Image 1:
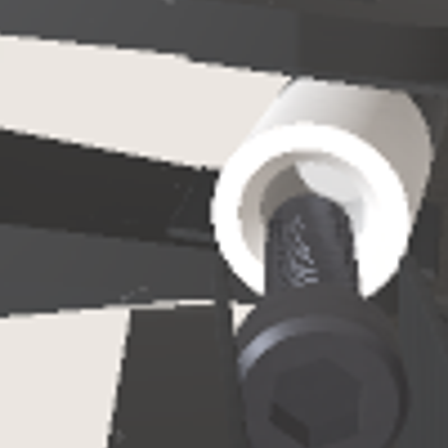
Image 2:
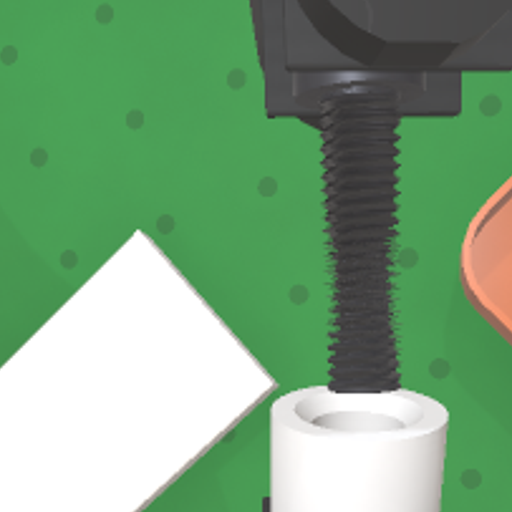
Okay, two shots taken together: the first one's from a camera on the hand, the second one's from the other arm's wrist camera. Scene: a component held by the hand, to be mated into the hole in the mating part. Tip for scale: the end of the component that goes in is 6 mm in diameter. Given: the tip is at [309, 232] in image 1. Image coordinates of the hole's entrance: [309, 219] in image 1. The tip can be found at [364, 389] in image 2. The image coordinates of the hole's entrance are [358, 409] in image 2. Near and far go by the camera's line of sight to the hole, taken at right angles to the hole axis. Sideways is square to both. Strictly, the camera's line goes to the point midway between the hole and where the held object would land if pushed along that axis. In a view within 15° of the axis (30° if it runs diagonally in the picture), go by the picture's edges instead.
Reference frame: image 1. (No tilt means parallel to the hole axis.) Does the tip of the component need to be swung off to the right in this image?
Yes.
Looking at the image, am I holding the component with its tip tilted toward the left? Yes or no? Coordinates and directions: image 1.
Yes
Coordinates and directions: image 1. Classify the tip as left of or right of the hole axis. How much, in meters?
right, 0.0004 m
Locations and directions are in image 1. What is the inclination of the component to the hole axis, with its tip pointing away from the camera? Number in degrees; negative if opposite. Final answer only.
5.6
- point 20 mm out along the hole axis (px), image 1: [248, 336]
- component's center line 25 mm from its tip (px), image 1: [317, 392]
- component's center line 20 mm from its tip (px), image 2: [359, 114]
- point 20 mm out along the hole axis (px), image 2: [371, 132]
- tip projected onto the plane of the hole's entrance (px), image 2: [363, 408]
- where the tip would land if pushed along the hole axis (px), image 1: [312, 225]
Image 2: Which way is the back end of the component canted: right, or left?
It's canted left.
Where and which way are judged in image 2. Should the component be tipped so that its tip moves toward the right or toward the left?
Its tip should move toward the left.
